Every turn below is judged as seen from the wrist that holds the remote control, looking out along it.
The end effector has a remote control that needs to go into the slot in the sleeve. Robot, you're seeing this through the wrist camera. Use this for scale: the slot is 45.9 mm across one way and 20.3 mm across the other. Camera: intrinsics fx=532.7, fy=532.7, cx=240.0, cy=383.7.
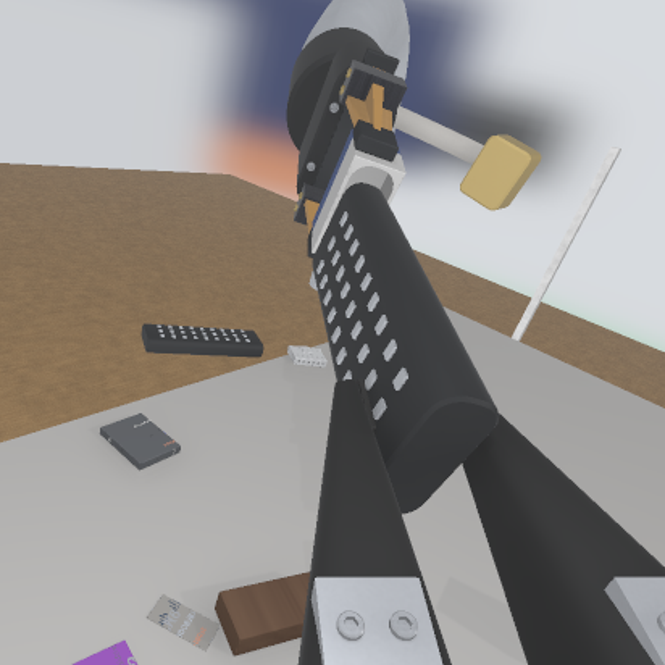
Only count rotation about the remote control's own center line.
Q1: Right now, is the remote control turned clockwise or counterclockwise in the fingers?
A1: Clockwise
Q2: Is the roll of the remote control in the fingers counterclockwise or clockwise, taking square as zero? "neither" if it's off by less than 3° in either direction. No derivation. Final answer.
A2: Clockwise
